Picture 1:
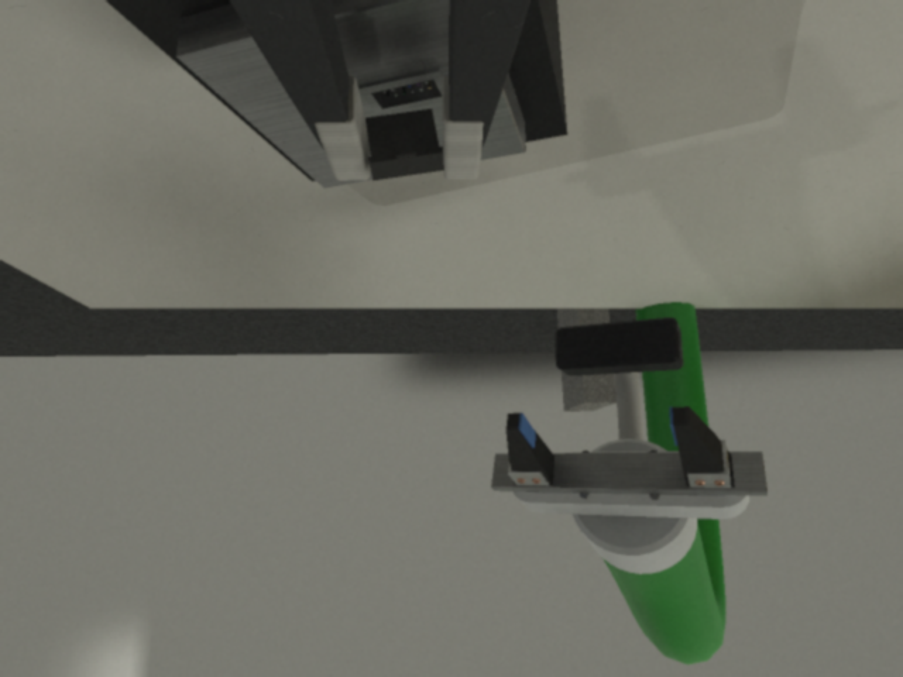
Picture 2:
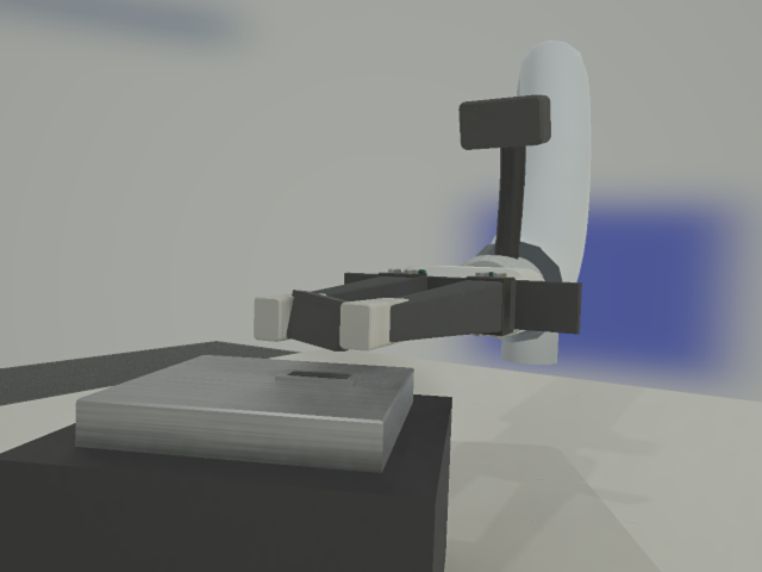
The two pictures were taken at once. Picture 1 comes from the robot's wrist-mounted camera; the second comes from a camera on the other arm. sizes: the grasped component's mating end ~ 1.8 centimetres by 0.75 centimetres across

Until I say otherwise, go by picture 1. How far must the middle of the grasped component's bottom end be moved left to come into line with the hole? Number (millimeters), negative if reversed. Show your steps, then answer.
Leading end at (399, 121), hole at (406, 94)
Gap along the axis ≈ 8.9 mm
Pushed straight in, it lands at (399, 92)
Its miss has a component of 7.4 px left
Scale that way ≈ 3.64 px/mm
Offset = 7.4 / 3.64 = 2.0 mm
Answer: -2.0

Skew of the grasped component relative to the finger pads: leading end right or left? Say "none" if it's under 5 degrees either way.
Left

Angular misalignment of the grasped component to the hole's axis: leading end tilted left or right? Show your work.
Leading end at (399, 121)
10 mm back along its center line: (405, 152)
If it were straight, that would be at (399, 154)
The difference has a component of 5.3 px right
At about 3.76 px/mm, that's 5.3 / 3.76 = 1.4 mm
Its tail end leans asin(1.4 / 10) = 8° that way, so its leading end points left
Answer: Left

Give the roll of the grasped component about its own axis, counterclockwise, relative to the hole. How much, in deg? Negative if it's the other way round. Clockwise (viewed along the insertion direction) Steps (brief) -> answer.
Across its leading end, its midline runs from (366, 126) to (432, 116)
Matched to the hole, that would run from (369, 132) to (430, 110)
So it's rolled about 18° clockwise
Answer: -18

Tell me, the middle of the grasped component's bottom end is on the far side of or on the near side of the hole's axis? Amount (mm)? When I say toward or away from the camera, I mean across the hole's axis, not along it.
0.9 mm to the near side

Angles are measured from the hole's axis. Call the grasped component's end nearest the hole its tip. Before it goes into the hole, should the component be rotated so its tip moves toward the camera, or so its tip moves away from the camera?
It should be rotated so its tip moves toward the camera.

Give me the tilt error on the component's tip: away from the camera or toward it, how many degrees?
Away from the camera, 6°

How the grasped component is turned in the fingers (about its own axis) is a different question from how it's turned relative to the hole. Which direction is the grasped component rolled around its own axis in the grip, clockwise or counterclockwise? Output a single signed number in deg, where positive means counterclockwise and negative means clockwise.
0
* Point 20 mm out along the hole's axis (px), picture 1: (407, 160)
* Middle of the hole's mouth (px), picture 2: (319, 375)
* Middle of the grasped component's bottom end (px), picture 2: (316, 344)
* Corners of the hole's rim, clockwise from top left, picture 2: (286, 375), (293, 370), (352, 374), (347, 379)
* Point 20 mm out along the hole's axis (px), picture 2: (321, 308)
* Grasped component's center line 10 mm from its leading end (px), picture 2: (323, 311)
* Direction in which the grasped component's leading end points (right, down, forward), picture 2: [-0.21, 0.98, 0.03]
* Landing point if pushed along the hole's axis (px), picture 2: (315, 373)
